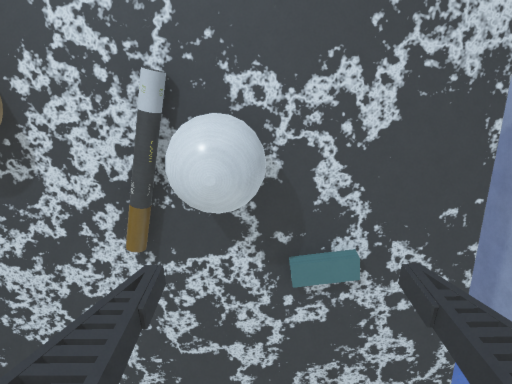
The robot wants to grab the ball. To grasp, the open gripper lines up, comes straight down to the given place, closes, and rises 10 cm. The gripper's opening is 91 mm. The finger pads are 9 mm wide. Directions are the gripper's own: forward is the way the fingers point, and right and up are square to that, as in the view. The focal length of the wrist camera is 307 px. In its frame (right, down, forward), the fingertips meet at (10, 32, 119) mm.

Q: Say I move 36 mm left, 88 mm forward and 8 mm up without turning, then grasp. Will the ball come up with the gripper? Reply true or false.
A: true

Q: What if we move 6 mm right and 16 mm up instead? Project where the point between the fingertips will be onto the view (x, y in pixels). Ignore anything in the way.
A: (300, 239)

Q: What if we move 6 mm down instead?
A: (281, 286)

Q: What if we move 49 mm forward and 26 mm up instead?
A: (275, 171)

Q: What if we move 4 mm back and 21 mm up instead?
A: (284, 232)
